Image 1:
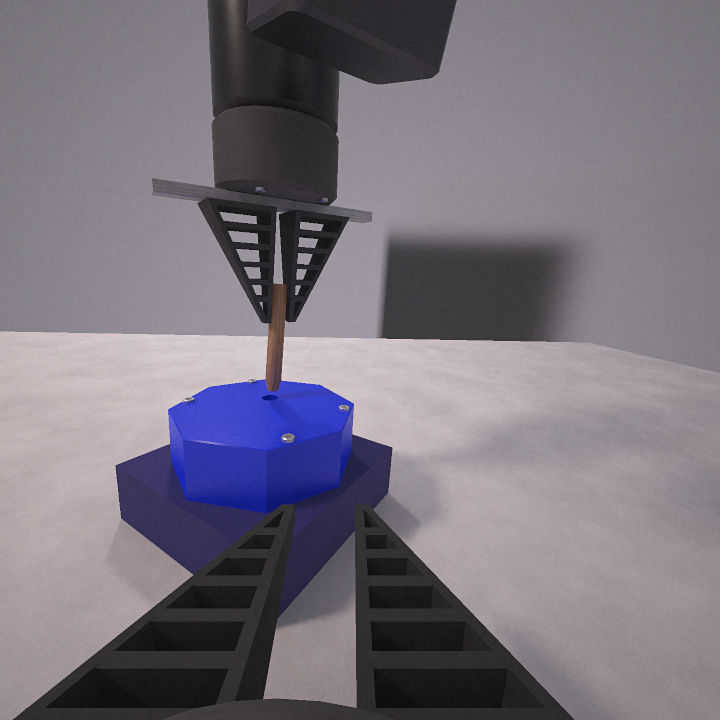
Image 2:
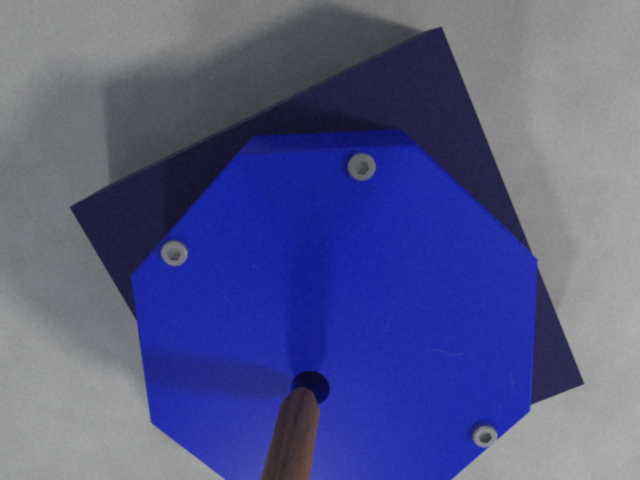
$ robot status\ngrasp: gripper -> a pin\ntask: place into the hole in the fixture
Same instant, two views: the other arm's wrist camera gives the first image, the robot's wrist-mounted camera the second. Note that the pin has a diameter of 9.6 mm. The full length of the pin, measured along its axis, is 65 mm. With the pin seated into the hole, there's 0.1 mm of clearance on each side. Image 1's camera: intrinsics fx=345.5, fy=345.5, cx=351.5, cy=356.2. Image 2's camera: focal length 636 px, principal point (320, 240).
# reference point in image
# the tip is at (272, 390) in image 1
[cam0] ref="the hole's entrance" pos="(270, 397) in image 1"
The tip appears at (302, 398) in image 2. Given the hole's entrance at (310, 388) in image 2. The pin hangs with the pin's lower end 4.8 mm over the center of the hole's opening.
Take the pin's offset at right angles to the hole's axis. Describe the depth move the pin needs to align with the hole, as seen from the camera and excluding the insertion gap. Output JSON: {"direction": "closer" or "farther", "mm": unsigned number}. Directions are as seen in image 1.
{"direction": "closer", "mm": 0.6}
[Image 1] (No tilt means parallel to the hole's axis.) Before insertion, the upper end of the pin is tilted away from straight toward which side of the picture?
Right
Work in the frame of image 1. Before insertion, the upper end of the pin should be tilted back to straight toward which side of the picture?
Left
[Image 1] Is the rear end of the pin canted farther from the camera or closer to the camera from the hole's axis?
farther
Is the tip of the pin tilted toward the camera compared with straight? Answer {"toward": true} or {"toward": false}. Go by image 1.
{"toward": true}
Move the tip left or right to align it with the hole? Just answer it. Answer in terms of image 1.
left
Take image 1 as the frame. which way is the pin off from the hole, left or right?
right
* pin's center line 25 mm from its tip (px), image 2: (288, 464)
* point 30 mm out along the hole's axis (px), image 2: (304, 461)
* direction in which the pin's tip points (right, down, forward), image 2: [0.09, -0.31, 0.95]
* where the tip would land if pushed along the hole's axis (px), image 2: (303, 388)
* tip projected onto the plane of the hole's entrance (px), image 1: (272, 397)
